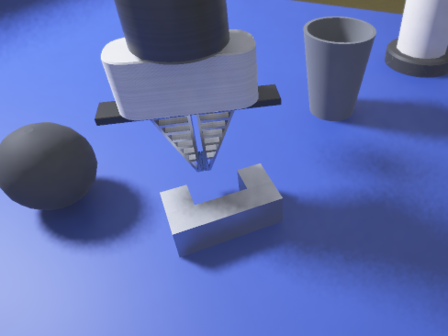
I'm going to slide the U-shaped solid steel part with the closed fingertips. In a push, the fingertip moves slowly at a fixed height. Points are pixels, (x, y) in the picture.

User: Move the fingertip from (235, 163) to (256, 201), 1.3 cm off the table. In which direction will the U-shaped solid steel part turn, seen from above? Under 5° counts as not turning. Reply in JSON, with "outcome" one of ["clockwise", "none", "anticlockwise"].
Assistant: {"outcome": "clockwise"}
